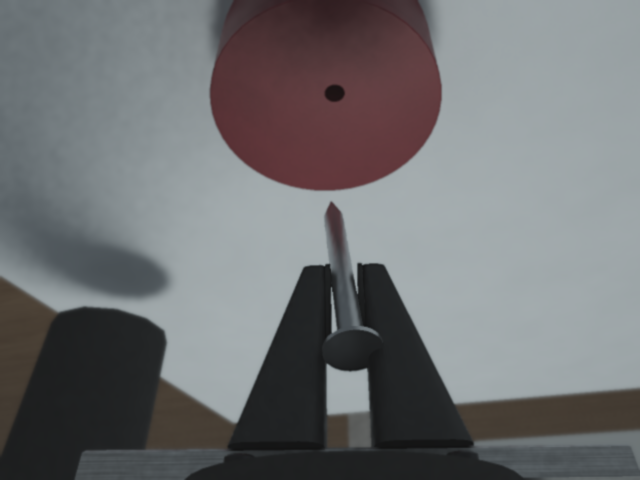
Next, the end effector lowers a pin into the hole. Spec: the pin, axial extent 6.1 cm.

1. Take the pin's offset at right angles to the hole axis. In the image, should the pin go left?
No
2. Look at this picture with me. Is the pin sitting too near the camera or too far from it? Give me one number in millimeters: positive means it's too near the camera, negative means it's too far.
+3.4 mm
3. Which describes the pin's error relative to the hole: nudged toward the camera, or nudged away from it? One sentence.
It's nudged toward the camera.
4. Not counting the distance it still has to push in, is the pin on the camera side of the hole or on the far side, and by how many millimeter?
On the camera side, 3.4 mm.
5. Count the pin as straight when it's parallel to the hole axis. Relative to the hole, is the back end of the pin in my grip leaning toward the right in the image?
Yes
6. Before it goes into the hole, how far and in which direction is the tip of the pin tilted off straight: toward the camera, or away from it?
18° away from the camera
